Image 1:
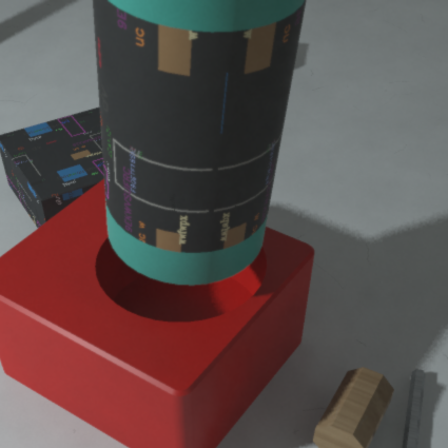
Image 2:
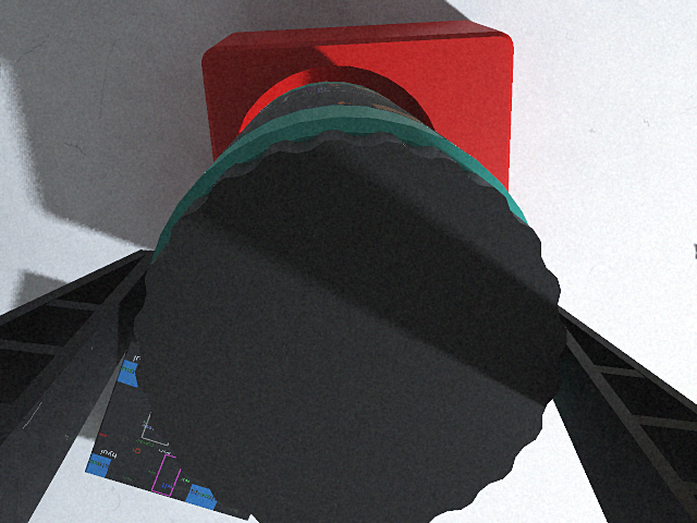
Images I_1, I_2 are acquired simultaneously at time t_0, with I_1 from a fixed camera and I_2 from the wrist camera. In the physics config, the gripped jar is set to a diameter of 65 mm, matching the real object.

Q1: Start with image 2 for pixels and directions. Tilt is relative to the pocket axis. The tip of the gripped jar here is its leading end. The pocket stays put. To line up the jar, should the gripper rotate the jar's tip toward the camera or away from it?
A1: Rotate the tip 6° toward the camera.

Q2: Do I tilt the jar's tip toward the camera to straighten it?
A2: Yes.

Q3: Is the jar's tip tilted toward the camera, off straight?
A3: No.

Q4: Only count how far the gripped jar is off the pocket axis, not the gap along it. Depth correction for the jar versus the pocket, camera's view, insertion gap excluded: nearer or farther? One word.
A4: farther

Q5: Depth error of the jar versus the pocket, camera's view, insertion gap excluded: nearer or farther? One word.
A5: nearer

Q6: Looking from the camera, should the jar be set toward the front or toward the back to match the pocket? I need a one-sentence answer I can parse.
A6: It should be set toward the back.

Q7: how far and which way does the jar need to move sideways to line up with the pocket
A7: 1.9 mm right

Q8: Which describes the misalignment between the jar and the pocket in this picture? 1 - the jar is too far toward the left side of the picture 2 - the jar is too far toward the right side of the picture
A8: 1

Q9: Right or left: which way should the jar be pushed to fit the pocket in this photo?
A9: It should be pushed to the right.
